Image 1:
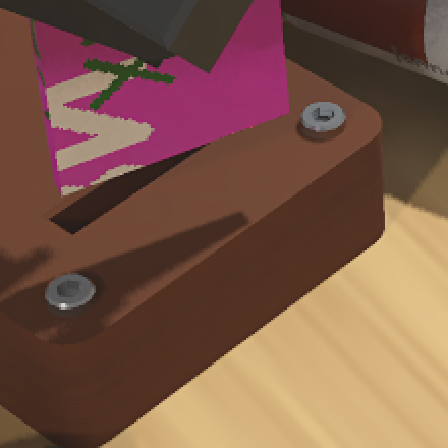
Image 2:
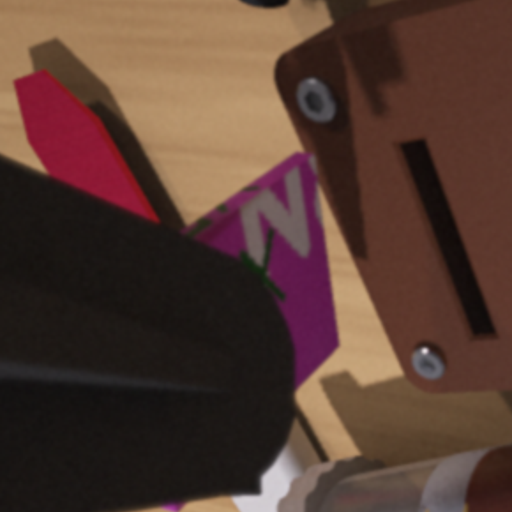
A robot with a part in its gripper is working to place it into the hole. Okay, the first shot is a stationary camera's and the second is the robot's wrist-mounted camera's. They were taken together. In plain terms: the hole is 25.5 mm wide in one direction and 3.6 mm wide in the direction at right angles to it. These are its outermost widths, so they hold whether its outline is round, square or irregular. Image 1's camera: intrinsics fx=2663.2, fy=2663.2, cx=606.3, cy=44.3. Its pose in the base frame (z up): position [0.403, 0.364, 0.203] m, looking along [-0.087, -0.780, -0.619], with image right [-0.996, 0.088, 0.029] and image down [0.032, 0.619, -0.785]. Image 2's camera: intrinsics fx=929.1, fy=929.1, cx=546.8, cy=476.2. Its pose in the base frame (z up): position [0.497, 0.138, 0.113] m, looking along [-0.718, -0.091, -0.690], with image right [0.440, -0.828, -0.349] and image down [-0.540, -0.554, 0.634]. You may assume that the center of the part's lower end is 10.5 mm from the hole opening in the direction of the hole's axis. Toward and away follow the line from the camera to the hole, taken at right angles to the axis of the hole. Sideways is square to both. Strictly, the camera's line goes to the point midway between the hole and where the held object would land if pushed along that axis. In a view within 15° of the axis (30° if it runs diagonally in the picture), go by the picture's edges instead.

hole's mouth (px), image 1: (153, 160)
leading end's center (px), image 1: (173, 149)
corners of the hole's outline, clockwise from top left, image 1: (47, 215), (230, 94), (254, 108), (71, 231)
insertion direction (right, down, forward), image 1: [-0.03, 0.78, 0.62]
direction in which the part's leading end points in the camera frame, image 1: [-0.01, 0.78, 0.63]
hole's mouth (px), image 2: (448, 245)
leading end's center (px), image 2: (321, 254)
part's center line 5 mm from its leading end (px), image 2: (297, 275)
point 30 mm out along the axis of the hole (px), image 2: (319, 387)
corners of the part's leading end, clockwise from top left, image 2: (297, 150), (315, 153), (341, 345), (326, 341)
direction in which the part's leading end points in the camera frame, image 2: [0.35, -0.62, 0.71]
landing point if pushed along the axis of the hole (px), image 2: (365, 214)
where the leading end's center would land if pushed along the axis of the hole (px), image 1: (181, 229)
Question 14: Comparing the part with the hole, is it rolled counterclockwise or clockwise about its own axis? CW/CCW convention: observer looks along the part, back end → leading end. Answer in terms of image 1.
clockwise
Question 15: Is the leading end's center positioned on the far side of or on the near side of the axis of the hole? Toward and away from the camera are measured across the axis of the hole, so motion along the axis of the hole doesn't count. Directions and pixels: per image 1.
near side
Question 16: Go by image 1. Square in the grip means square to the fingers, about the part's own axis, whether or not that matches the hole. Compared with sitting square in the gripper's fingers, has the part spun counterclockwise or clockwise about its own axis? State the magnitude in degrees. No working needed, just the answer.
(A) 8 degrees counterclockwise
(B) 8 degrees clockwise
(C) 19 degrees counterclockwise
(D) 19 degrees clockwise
D
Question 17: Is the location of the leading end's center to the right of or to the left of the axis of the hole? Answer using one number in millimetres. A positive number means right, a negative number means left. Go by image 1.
2.1
